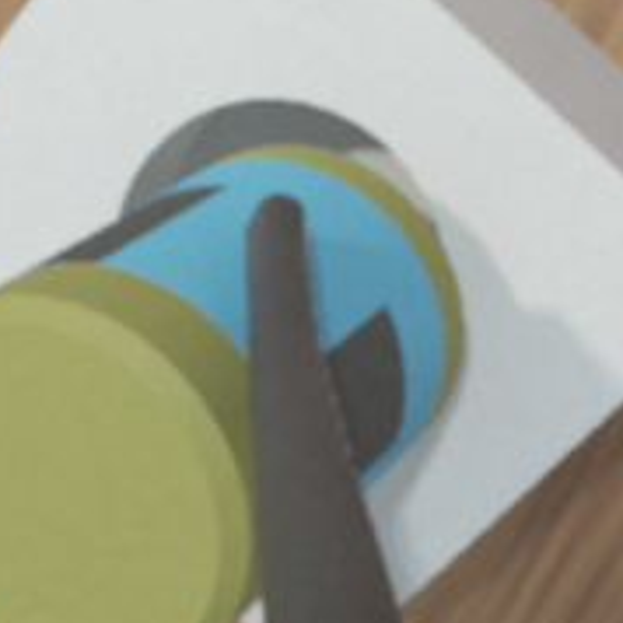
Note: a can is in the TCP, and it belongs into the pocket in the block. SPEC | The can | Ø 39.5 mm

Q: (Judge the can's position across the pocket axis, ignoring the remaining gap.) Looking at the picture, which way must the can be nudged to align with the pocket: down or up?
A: Up
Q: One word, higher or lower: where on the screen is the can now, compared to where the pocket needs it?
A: lower
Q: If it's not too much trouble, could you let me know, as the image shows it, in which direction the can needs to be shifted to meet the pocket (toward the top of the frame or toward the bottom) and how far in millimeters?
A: Toward the top of the frame, 2.5 mm
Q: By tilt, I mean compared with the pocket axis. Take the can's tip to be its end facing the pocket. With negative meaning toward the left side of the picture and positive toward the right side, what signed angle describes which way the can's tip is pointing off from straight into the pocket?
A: +8°
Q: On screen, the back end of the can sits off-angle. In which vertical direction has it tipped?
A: Down
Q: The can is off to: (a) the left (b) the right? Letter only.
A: b
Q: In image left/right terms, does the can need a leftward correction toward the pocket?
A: Yes
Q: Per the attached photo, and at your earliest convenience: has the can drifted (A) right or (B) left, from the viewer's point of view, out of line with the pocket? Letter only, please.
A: A
